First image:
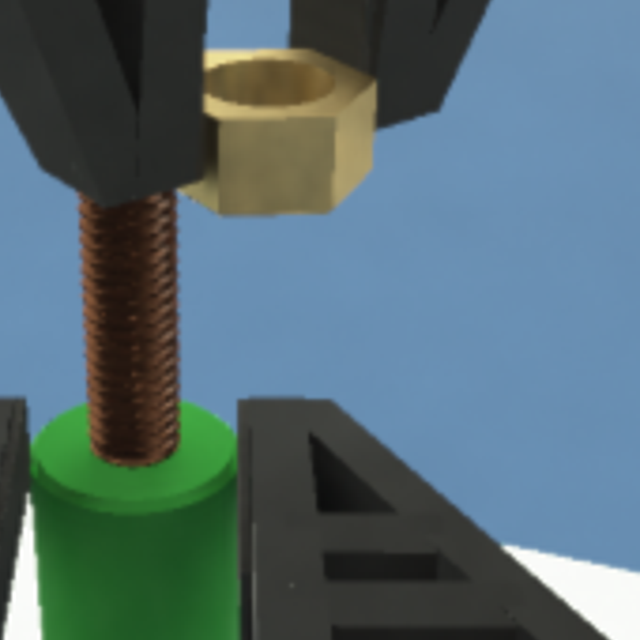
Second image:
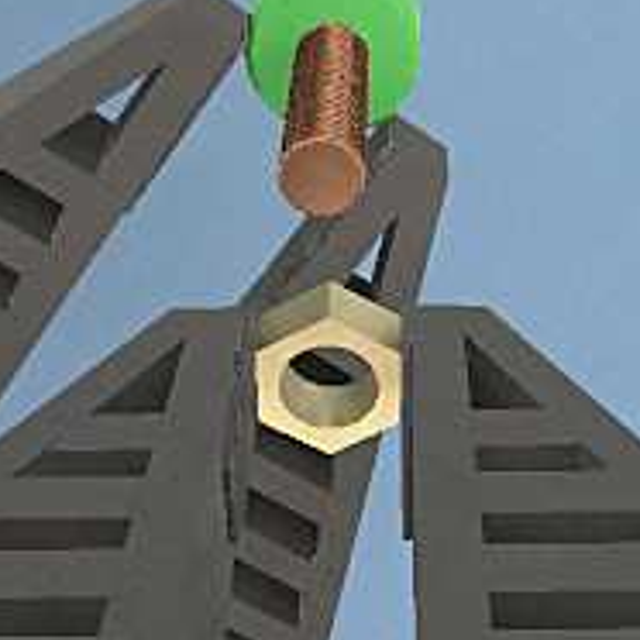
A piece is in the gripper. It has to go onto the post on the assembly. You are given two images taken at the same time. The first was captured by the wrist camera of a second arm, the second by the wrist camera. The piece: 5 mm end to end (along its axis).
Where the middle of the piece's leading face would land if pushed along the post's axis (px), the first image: (263, 200)
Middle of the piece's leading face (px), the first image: (264, 178)
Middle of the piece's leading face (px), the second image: (331, 347)
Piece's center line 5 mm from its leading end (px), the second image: (329, 387)
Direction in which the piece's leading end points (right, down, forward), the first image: [-0.01, 0.83, 0.56]
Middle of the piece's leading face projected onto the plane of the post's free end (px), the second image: (332, 338)
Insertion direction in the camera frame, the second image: [-0.02, -0.57, 0.82]
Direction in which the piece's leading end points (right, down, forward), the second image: [-0.02, -0.57, 0.82]

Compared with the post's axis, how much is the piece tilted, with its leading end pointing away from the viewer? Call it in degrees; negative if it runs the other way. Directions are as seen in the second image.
0
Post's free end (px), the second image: (321, 179)
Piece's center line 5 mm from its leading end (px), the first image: (266, 84)
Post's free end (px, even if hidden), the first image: (125, 128)
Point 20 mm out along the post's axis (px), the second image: (306, 342)

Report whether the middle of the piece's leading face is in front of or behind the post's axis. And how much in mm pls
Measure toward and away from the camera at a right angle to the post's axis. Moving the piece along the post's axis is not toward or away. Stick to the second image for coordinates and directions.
12.4 mm behind

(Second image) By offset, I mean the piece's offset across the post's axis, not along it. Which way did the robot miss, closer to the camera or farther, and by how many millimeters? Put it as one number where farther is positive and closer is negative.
+12.4 mm
